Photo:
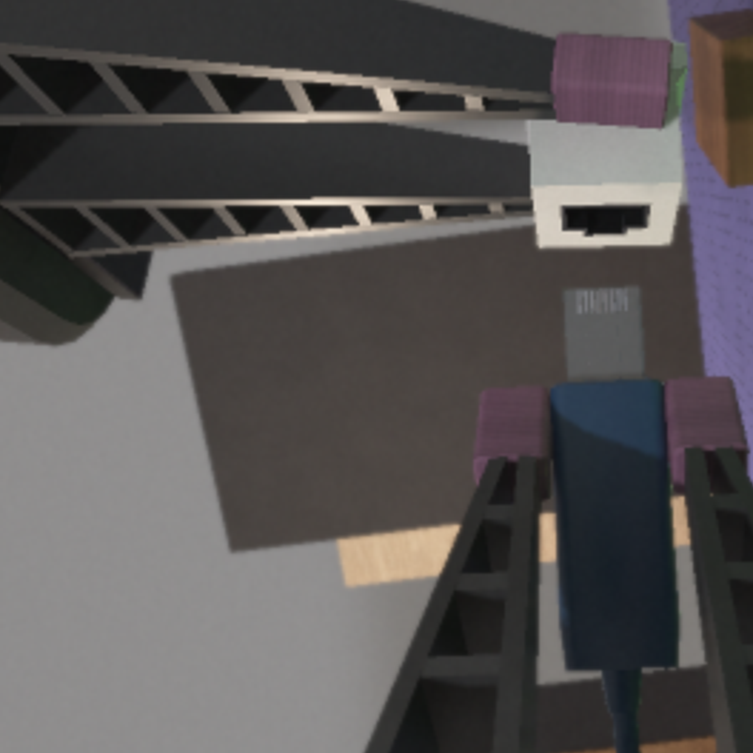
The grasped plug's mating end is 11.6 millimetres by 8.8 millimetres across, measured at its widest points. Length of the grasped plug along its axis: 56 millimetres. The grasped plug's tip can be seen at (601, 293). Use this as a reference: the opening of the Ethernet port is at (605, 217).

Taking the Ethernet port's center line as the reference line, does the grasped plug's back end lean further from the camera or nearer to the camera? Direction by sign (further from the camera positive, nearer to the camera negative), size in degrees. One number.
4

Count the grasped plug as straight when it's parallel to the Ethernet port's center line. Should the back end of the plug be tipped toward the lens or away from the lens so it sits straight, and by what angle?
Toward the lens, 4°

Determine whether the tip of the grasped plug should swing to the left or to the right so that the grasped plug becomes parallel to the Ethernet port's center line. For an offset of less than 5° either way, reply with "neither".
neither

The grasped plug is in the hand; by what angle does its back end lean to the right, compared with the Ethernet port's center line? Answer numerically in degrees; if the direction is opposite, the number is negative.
1

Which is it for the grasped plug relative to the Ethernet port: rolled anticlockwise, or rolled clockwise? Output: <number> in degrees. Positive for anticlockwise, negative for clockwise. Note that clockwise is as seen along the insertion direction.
0

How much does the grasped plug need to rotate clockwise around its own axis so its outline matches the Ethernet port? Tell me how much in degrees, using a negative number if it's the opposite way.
0

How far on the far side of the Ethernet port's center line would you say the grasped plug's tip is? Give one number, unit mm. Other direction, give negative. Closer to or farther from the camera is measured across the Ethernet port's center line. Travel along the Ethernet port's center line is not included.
4.2

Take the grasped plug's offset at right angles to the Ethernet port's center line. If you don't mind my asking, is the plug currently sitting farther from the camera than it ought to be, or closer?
farther
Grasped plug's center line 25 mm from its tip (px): (609, 453)
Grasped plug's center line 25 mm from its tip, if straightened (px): (605, 451)
